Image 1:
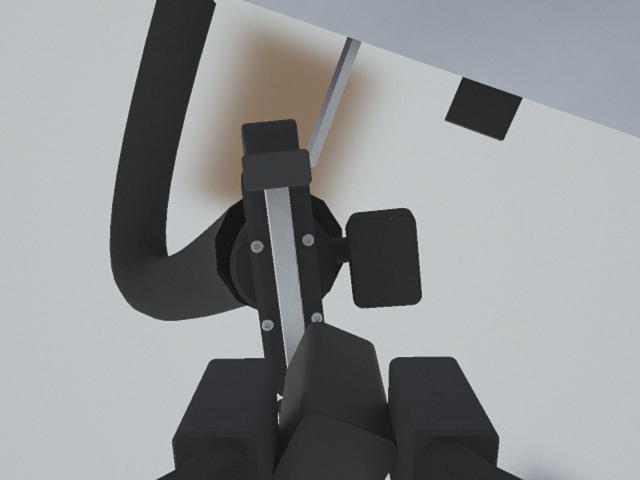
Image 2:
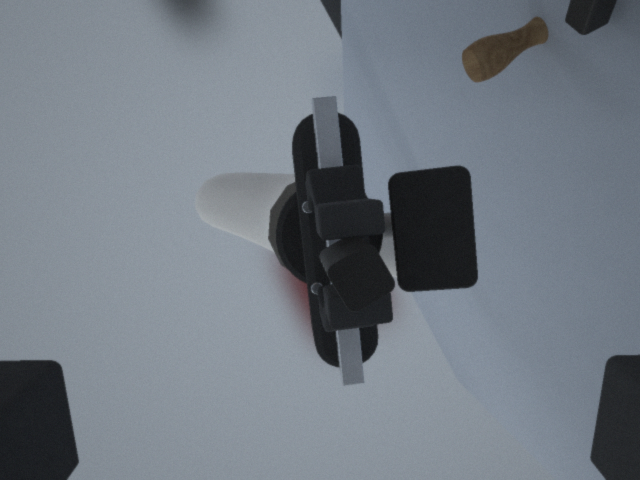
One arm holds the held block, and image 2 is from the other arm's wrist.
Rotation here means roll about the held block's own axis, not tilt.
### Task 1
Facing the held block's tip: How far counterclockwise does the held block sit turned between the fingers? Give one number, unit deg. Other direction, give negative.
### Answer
25

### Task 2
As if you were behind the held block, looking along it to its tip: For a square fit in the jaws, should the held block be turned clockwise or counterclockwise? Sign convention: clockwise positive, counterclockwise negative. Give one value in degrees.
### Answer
-25

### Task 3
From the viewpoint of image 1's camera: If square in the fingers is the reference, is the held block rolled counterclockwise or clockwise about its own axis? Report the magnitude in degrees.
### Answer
Clockwise, 25°
